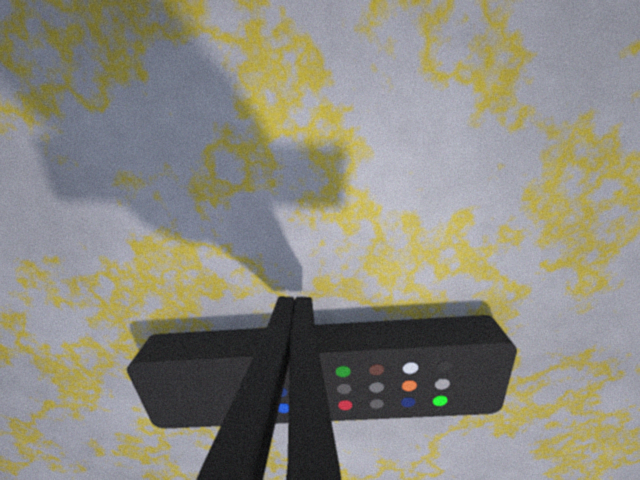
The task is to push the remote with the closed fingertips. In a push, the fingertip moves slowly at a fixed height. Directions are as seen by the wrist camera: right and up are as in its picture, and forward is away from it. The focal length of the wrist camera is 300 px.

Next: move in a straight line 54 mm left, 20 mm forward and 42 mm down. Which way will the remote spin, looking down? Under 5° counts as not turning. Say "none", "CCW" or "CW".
CCW

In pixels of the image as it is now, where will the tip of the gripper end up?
(193, 381)

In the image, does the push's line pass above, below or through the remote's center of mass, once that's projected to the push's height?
Above it
